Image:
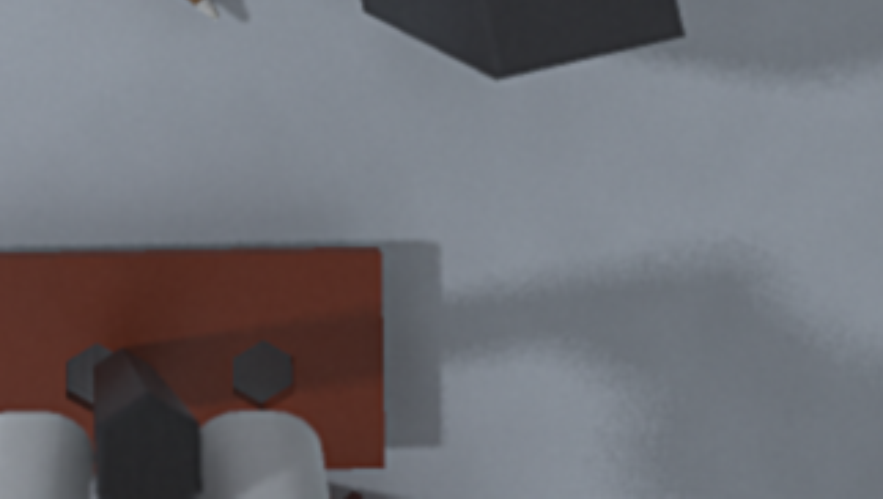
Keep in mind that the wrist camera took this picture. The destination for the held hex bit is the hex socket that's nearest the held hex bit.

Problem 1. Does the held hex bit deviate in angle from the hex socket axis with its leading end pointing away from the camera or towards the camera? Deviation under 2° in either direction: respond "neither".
away
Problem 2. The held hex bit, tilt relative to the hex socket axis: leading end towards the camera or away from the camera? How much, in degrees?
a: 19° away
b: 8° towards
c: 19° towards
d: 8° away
a
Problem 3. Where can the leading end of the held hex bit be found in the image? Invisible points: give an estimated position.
(122, 383)
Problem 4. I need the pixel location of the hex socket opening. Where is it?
(96, 379)
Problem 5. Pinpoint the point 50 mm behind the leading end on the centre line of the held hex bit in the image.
(133, 416)
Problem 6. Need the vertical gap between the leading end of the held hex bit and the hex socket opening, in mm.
1 mm
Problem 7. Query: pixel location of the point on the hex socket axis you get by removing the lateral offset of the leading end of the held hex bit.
(96, 383)
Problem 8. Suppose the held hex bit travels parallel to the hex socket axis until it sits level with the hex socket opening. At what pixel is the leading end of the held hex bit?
(122, 378)
